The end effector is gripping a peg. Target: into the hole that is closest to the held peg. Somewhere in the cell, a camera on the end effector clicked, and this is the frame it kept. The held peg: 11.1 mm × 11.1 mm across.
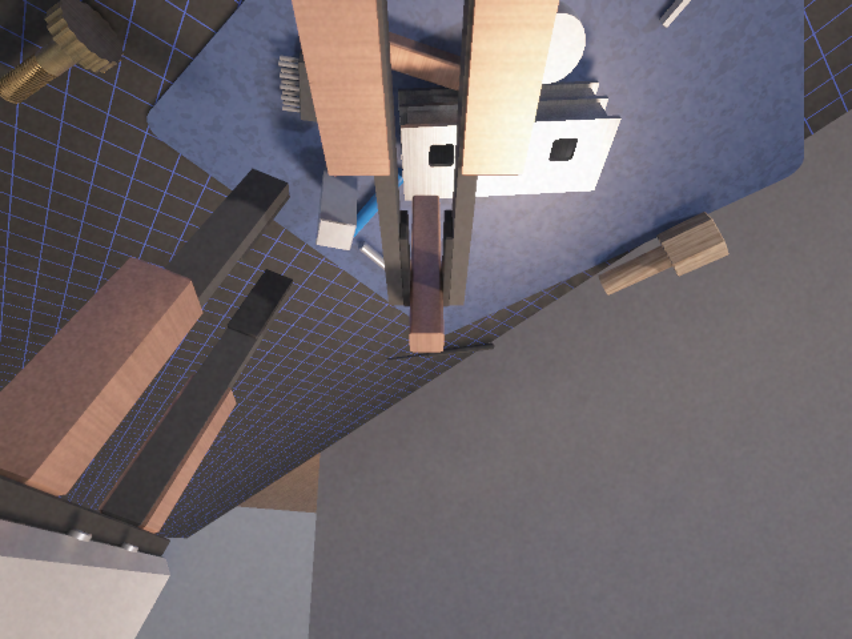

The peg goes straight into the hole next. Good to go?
Not yet. Swing the peg's tail end 4° right, pivoting on its tip. Move the peg 10.0 mm right and 2.8 mm away from the camera. Then guide it straight in.
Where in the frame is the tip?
(425,206)
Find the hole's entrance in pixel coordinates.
(441,155)
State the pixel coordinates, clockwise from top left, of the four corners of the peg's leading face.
(412,195), (439,195), (438,216), (412,216)
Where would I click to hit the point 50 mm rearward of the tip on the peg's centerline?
(426,299)
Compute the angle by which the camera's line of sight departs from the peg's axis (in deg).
39°
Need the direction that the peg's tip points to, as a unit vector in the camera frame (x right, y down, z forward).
[0.00, -0.81, 0.59]
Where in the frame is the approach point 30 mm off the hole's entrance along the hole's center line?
(448,197)
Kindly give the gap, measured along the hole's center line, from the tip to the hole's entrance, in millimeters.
36.8 mm
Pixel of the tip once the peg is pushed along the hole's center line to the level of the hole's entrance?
(419,154)
